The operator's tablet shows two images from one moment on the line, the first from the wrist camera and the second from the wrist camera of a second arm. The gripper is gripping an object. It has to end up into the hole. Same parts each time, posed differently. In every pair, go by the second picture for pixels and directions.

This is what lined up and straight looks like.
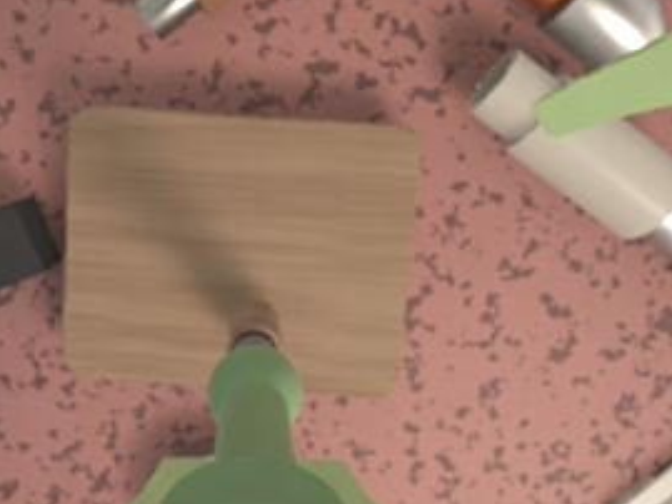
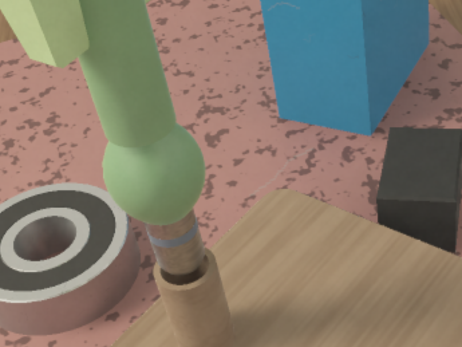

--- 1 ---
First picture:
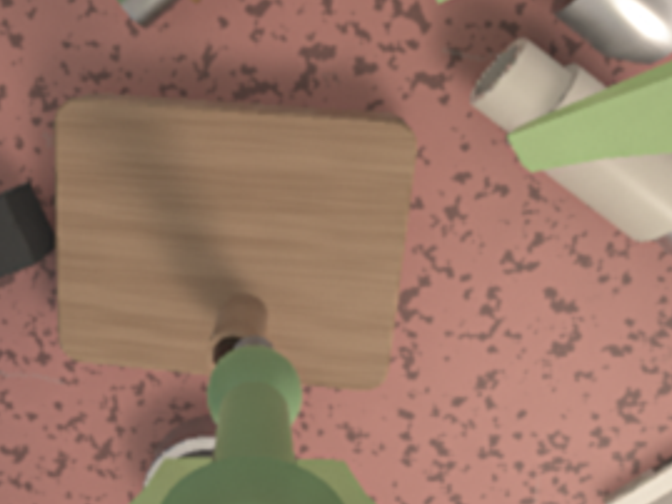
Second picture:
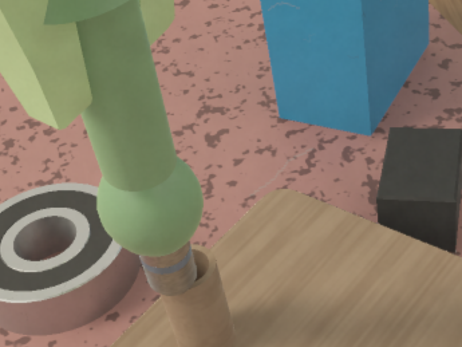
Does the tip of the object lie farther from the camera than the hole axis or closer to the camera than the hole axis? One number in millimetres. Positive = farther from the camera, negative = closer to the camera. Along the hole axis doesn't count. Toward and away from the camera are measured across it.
-3.8
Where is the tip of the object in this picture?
(173, 279)
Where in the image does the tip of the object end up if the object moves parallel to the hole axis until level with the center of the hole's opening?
(175, 285)
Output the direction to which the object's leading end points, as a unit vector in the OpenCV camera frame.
[0.03, 0.57, 0.82]

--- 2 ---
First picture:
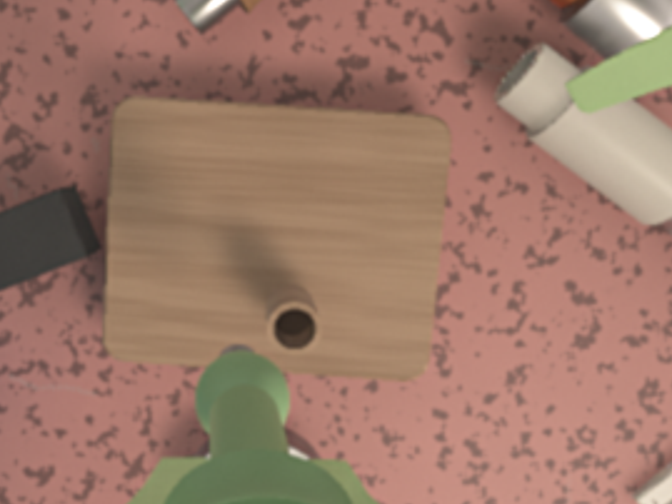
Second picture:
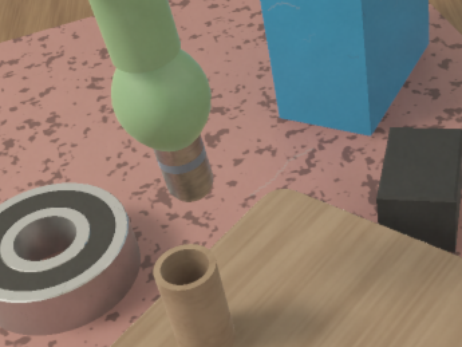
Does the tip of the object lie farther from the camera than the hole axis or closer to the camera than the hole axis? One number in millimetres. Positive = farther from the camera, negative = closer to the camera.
11.4
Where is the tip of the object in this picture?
(192, 188)
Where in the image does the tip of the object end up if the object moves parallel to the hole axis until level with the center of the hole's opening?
(200, 217)
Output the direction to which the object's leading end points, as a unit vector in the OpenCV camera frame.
[0.13, 0.64, 0.76]

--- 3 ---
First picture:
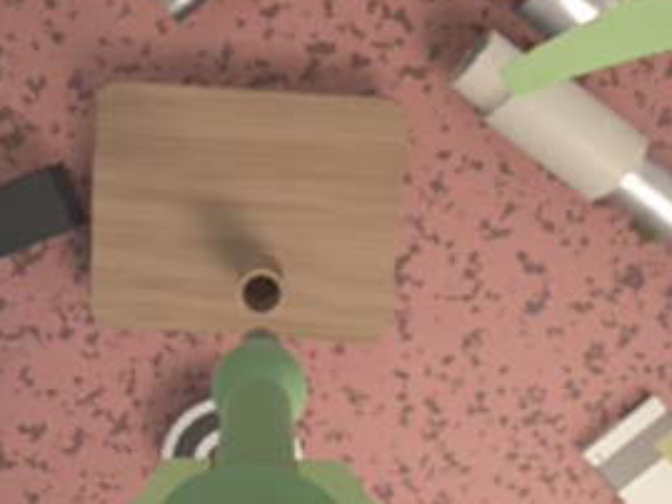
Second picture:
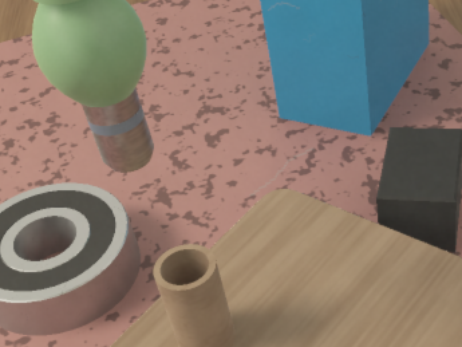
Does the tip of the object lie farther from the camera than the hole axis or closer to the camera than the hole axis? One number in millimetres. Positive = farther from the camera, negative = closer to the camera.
4.1
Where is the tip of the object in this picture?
(130, 159)
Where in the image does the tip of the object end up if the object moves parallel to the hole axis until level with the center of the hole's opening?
(163, 256)
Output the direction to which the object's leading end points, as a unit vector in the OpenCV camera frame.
[0.13, 0.71, 0.69]

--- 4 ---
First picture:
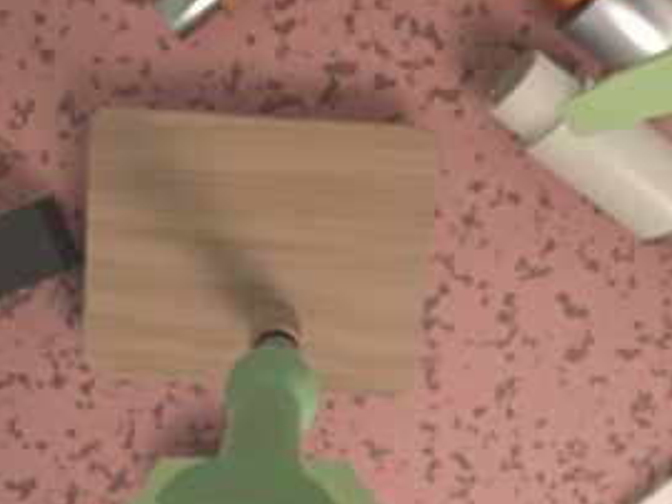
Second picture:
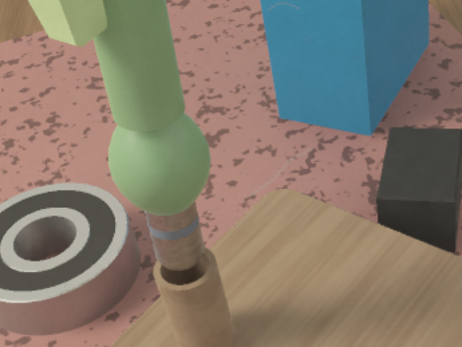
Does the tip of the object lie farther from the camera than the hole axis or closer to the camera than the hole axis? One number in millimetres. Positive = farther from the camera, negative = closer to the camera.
-0.1
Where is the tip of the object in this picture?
(181, 257)
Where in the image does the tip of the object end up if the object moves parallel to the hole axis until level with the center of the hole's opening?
(184, 266)
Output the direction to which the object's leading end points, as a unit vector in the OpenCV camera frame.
[0.06, 0.73, 0.68]

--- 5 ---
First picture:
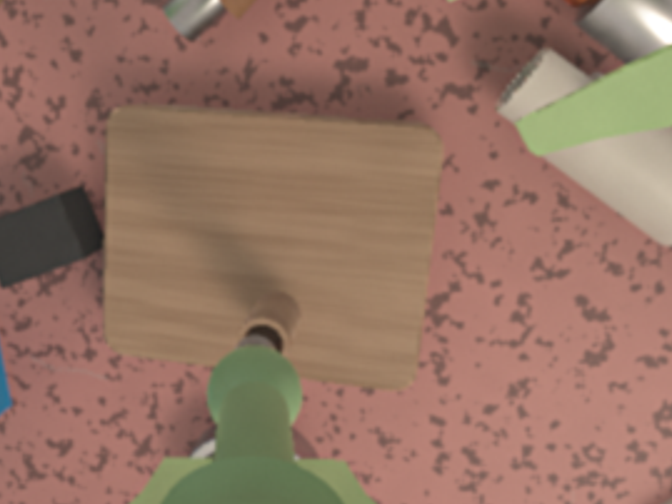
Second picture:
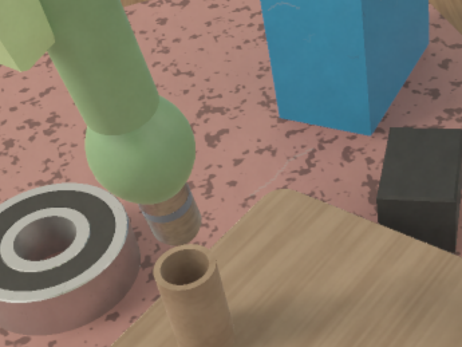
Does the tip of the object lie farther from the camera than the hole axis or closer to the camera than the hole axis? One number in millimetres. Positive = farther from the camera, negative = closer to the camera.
-1.3
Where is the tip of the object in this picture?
(179, 228)
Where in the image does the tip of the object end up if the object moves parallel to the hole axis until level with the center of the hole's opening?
(191, 269)
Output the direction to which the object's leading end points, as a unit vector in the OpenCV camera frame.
[0.14, 0.53, 0.83]
